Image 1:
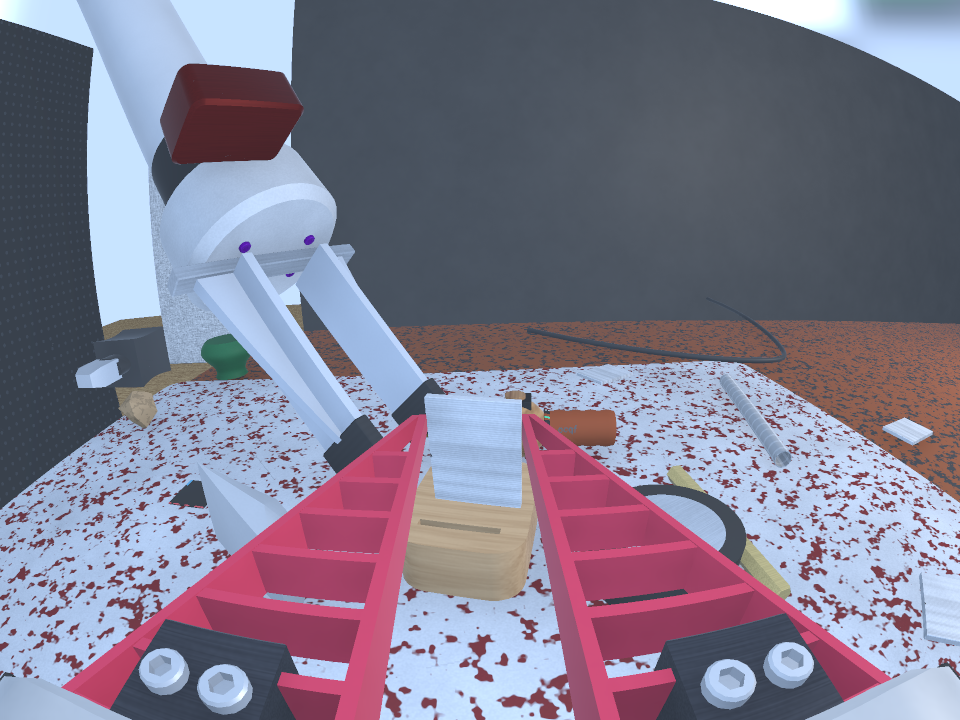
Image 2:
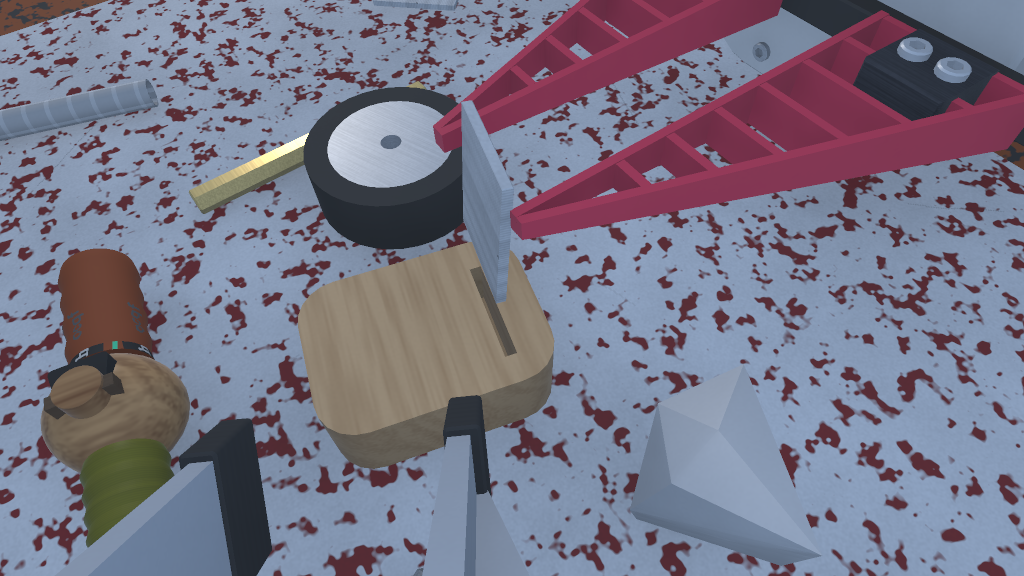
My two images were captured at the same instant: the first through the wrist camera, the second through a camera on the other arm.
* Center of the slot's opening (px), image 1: (458, 526)
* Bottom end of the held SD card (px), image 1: (478, 501)
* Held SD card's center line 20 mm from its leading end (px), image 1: (474, 440)
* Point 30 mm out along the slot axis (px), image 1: (453, 435)
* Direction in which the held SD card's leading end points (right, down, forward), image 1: [0.04, 0.93, 0.36]
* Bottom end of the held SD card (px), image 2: (483, 259)
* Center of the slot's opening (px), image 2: (492, 309)
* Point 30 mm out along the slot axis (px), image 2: (484, 218)
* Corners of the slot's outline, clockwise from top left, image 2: (469, 269), (480, 266), (517, 352), (505, 356)
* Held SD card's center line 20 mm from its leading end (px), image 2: (485, 191)
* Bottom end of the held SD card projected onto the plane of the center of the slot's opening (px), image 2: (486, 286)
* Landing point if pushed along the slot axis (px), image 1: (479, 530)

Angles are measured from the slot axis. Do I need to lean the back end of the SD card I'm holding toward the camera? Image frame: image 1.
No.

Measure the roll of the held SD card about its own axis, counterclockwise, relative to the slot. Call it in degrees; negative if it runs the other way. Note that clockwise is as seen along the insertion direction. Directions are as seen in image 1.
-1

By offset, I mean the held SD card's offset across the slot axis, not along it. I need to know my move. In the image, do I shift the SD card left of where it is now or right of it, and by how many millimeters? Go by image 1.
Left of it, 5.8 mm

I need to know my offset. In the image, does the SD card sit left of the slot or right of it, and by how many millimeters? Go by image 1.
Right of it, 5.8 mm

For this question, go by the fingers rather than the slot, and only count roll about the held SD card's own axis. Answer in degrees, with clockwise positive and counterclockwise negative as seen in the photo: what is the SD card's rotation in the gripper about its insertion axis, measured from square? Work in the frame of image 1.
+14°

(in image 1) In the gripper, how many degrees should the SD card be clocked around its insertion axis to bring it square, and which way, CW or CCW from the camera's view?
14° CCW

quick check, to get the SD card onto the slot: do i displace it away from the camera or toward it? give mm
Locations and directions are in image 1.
away from the camera, 2.3 mm
